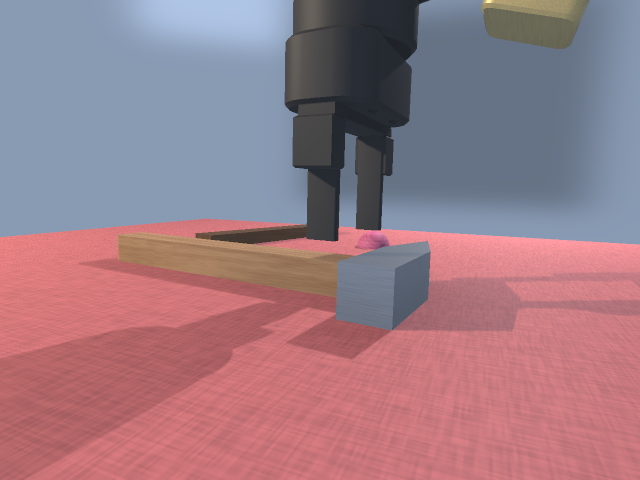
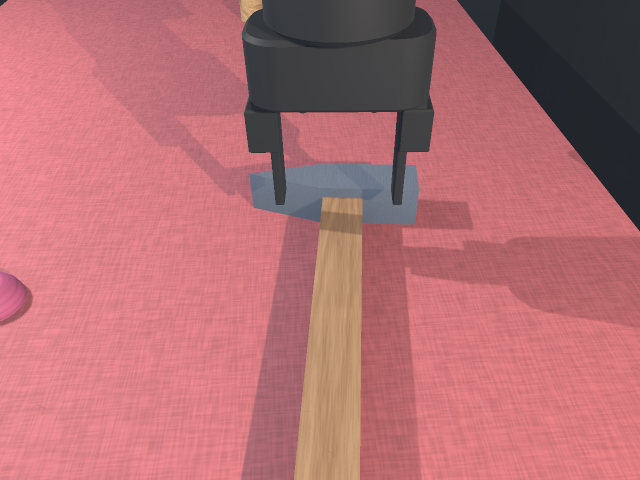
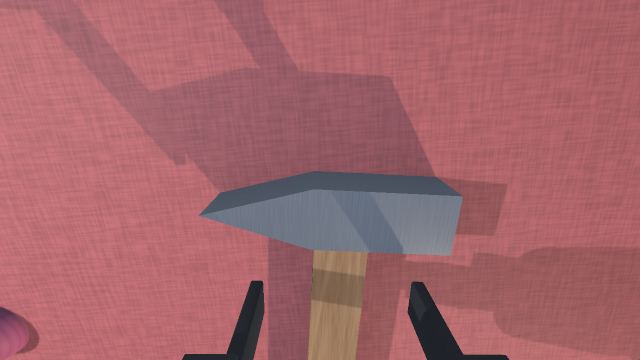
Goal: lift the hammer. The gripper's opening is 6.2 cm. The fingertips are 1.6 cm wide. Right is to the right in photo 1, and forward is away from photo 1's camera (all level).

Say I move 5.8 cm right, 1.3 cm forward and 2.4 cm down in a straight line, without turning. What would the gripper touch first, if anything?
The hammer
